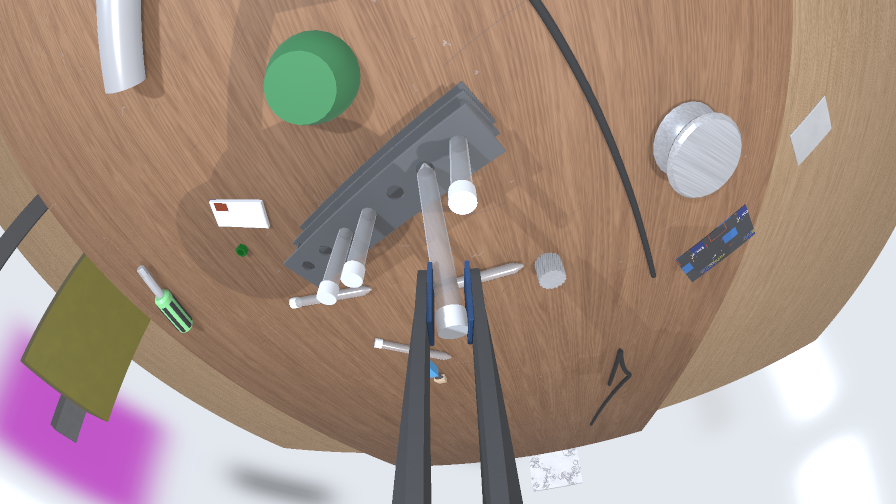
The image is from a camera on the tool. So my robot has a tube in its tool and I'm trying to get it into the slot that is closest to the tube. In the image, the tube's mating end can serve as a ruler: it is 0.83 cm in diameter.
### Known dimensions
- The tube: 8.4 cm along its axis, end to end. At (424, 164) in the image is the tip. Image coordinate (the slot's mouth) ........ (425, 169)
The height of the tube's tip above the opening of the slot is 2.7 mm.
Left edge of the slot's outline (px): (415, 168)
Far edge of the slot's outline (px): (424, 177)
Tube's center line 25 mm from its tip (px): (430, 201)
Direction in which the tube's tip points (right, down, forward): [-0.16, -0.78, 0.61]
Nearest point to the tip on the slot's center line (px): (424, 172)
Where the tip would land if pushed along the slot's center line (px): (424, 162)
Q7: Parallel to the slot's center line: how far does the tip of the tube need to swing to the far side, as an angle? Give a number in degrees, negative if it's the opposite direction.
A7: +7
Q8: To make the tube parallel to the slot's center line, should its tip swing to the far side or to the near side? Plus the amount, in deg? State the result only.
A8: 7° to the far side
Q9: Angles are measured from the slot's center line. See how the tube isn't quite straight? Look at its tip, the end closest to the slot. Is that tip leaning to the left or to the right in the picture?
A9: Left
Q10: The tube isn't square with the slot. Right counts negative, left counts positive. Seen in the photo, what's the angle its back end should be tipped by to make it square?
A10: 9°
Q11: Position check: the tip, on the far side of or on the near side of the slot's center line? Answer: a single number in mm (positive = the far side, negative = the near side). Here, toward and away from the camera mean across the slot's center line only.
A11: -3.9
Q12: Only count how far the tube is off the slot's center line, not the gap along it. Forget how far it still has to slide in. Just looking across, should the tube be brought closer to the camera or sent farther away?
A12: farther away
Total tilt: 11°
